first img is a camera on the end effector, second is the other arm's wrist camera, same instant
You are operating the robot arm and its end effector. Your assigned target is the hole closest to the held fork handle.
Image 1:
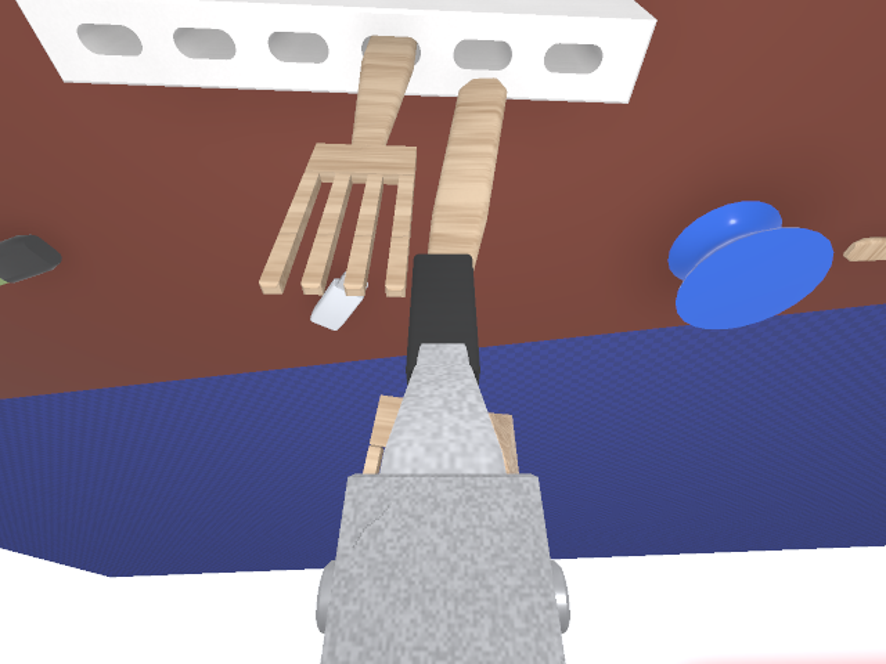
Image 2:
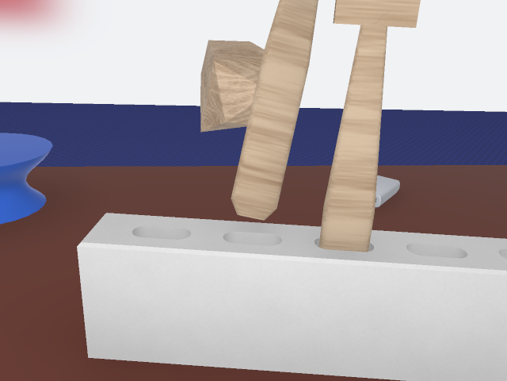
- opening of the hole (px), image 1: (482, 55)
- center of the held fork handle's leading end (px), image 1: (484, 82)
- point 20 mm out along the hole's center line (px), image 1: (487, 82)
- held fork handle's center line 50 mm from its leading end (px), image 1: (456, 232)
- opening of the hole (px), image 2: (252, 238)
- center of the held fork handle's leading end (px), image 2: (250, 217)
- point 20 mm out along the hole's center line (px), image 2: (256, 169)
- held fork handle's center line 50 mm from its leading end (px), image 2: (289, 43)
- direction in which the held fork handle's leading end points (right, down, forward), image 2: [-0.22, 0.98, 0.02]
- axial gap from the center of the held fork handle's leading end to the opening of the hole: 3.8 mm
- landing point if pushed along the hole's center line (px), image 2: (250, 229)
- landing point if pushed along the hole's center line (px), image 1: (483, 77)
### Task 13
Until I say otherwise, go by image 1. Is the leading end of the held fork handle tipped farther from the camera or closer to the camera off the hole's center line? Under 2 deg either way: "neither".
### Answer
closer
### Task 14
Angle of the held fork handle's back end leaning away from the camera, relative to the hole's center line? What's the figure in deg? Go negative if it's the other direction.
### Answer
17
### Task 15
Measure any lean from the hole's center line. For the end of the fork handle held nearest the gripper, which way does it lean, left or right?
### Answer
left
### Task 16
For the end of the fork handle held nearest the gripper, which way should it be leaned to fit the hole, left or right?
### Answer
right
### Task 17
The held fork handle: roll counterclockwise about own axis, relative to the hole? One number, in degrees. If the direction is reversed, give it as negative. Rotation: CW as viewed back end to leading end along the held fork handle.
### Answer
11
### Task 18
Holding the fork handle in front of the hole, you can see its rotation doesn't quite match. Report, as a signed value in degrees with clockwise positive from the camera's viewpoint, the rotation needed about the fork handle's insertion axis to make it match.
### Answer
+11 degrees
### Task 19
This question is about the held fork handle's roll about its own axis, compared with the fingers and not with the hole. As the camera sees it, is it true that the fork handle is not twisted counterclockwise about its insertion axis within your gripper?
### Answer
No
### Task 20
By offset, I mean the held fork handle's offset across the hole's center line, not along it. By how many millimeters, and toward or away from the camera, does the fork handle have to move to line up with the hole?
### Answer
5.5 mm toward the camera.
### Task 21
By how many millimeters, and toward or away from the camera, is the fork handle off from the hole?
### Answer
5.5 mm away from the camera.
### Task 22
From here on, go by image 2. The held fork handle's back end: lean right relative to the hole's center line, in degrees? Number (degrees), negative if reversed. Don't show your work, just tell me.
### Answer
9
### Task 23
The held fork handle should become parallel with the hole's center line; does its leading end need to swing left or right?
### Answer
right
